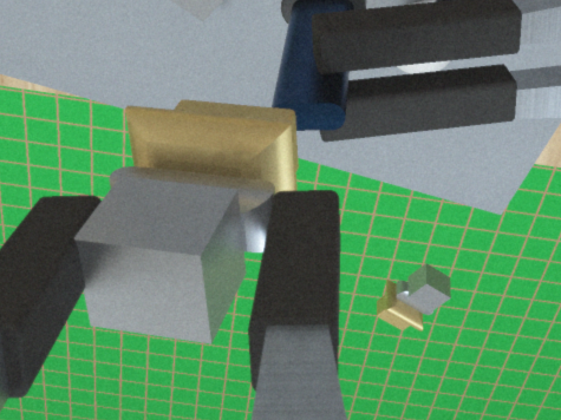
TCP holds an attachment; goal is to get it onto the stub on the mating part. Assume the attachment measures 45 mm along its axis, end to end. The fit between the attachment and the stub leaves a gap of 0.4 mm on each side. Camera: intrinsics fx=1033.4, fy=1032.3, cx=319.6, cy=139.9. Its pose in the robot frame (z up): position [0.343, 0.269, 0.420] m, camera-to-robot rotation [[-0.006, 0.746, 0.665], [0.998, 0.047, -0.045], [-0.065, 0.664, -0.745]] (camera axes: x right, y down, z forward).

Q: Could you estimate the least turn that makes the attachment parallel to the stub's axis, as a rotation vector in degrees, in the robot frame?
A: [-10, -1, -2]
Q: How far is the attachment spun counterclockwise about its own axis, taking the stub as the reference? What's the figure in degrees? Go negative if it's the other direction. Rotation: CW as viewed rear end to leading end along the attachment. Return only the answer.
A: 0
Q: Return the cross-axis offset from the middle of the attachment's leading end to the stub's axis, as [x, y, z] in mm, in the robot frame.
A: [8.3, 10.8, 1.5]
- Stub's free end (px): [307, 117]
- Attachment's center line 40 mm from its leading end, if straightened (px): [204, 275]
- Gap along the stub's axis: 2.14 cm
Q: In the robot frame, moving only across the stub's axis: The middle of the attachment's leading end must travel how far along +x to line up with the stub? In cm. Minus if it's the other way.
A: 0.83
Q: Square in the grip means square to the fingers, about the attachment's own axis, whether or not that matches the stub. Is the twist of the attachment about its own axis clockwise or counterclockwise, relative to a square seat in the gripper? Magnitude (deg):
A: 0 deg
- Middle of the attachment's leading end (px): [239, 134]
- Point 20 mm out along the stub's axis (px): [299, 171]
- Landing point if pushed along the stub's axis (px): [253, 77]
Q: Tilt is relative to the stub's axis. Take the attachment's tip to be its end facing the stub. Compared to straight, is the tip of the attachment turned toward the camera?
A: Yes
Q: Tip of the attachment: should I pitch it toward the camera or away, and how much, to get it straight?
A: Away, 2°
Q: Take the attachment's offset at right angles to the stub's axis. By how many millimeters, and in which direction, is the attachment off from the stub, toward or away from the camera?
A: 6.5 mm toward the camera
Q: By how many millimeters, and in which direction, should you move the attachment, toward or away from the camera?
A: 6.5 mm away from the camera
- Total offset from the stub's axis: 1.37 cm
